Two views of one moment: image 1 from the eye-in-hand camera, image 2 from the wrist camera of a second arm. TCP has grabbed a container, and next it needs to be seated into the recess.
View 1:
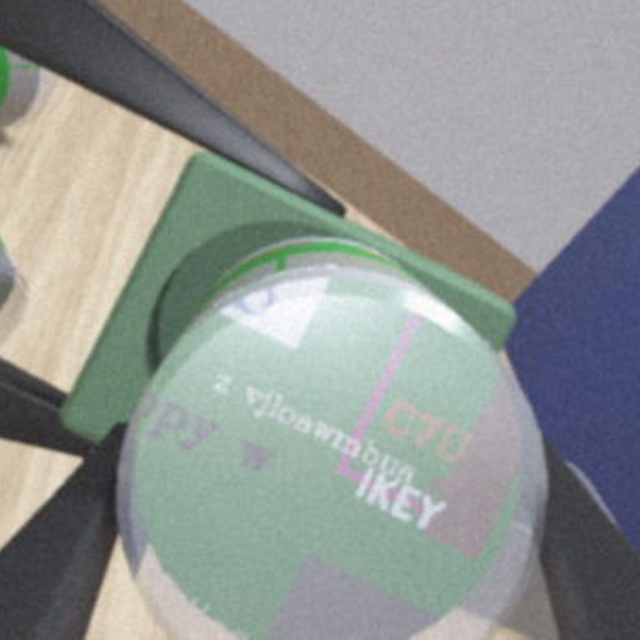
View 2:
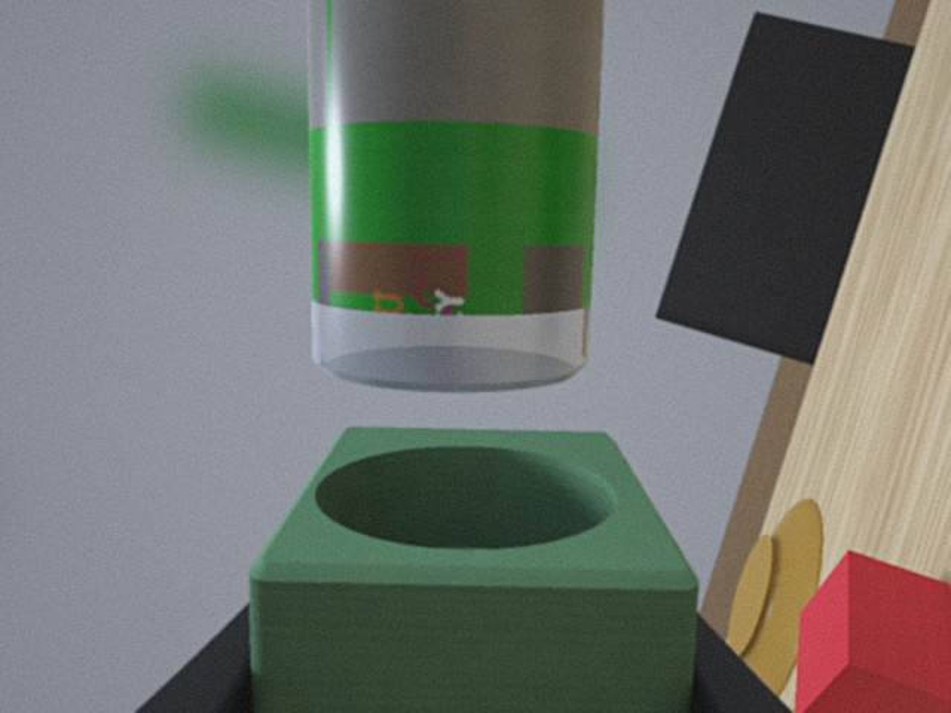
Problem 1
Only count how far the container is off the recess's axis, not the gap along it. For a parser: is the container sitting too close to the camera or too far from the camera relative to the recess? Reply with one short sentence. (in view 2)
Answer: It is too far from the camera.
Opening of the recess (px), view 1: (275, 350)
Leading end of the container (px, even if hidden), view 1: (316, 369)
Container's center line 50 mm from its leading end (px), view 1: (324, 424)
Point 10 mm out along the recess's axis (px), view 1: (275, 357)
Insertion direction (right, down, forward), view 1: [-0.05, 0.03, 1.00]
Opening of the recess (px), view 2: (466, 488)
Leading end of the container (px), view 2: (451, 365)
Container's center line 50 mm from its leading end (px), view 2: (454, 110)
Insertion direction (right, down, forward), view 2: [-0.02, 0.99, 0.17]
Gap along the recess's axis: 23.3 mm
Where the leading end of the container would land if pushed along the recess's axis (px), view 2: (449, 475)
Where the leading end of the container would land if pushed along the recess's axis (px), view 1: (314, 351)
